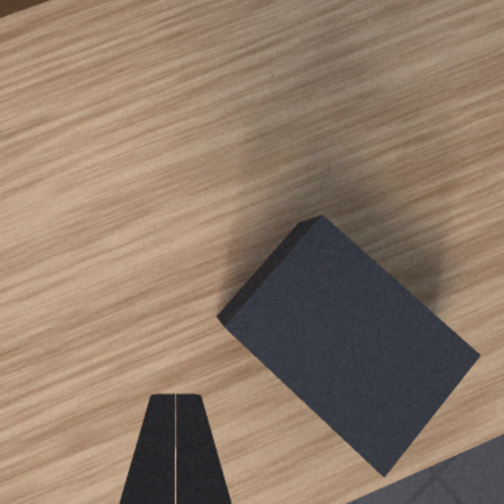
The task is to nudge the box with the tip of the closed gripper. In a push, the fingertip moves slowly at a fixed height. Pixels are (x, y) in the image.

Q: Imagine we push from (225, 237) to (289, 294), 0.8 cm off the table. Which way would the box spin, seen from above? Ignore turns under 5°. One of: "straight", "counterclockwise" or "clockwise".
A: straight
